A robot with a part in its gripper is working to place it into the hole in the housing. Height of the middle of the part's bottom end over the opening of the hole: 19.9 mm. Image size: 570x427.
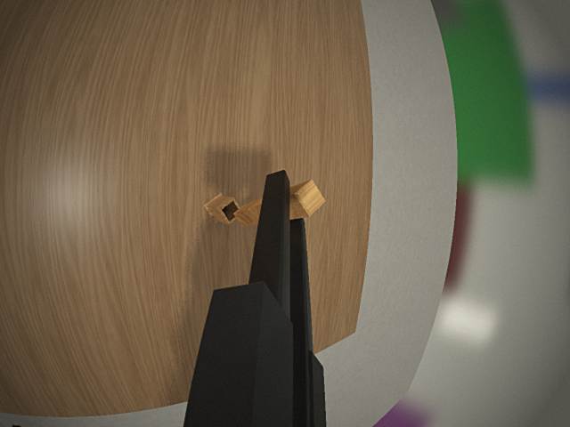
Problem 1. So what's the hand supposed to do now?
Swing the part's tail end 10° down in the image and 9° away from the camera, pivoting on its tip. Shift the part 1 mm up in the image and 1 mm toward the camera. Then guide it straight in.
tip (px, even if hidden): (243, 215)
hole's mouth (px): (231, 211)
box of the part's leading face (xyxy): [234, 205, 252, 225]
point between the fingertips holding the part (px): (286, 199)
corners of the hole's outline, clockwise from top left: (221, 209), (233, 200), (240, 212), (229, 221)
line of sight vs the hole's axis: 24°
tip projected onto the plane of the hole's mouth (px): (232, 212)
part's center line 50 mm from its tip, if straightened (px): (283, 225)
